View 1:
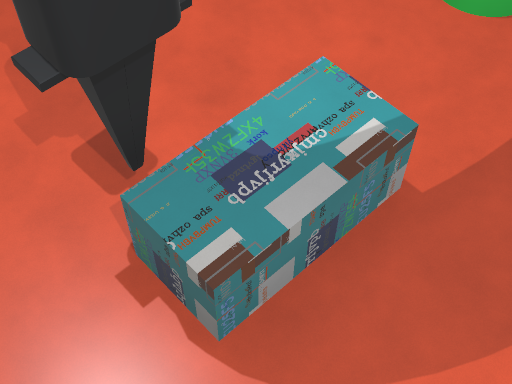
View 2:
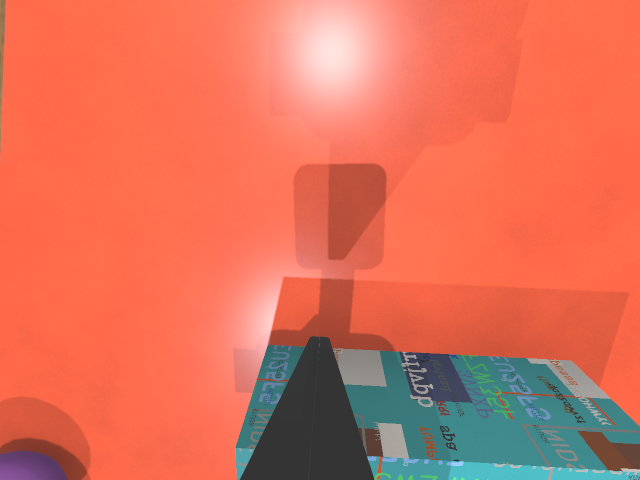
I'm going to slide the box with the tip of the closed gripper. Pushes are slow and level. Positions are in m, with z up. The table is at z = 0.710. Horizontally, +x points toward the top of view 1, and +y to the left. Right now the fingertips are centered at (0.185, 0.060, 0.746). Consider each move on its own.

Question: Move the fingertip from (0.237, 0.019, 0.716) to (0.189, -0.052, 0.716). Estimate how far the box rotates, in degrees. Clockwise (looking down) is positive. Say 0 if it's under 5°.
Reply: 30

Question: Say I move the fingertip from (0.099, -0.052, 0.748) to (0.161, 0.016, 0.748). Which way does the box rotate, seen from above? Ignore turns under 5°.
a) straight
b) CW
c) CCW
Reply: b
